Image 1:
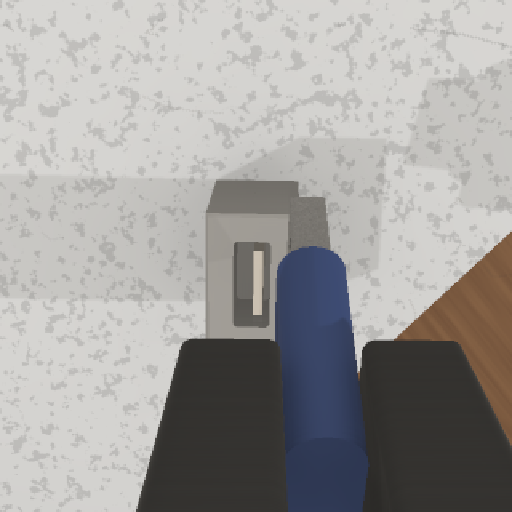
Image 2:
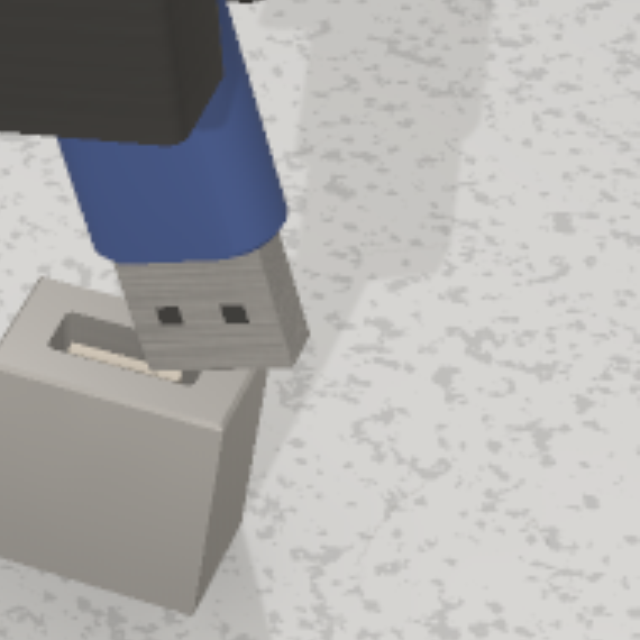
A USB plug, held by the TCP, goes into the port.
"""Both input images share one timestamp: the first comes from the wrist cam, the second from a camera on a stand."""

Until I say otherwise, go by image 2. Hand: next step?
Tilt the USB plug's back end 21° right and 3° to the near side, pivoting on its leading end. Move the USB plug 7.9 mm left and 9.2 mm to the far side. Then slide it straight in.

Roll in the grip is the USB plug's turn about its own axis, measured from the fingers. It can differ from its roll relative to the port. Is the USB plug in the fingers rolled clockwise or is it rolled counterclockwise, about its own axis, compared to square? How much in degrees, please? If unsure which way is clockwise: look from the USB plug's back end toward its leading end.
0°
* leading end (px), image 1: (305, 234)
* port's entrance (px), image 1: (251, 285)
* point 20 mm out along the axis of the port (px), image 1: (245, 338)
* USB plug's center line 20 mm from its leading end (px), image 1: (312, 340)
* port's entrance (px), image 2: (129, 348)
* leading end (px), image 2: (229, 354)
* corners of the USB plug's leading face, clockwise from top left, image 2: (167, 338), (311, 334), (293, 370), (148, 373)
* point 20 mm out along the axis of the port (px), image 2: (153, 156)
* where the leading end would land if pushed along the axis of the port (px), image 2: (216, 431)
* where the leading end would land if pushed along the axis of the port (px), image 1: (303, 218)

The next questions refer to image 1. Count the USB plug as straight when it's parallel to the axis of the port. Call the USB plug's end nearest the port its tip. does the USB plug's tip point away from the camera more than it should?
no

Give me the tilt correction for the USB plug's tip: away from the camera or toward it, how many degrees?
Away from the camera, 21°

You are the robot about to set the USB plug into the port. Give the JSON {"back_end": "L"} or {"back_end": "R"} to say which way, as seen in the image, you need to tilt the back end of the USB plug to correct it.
{"back_end": "L"}
